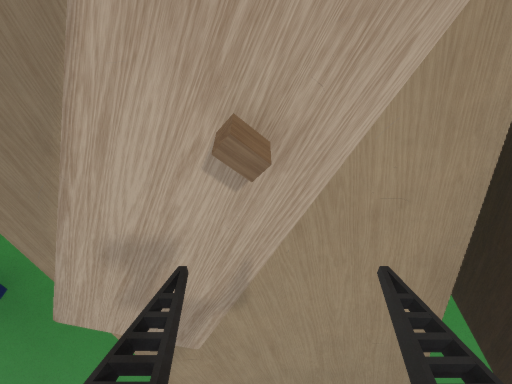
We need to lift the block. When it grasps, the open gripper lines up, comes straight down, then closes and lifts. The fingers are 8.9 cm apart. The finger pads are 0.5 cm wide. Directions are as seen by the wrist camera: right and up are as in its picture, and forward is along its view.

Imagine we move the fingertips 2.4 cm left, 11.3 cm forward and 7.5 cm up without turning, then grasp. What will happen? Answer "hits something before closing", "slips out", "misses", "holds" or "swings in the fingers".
holds
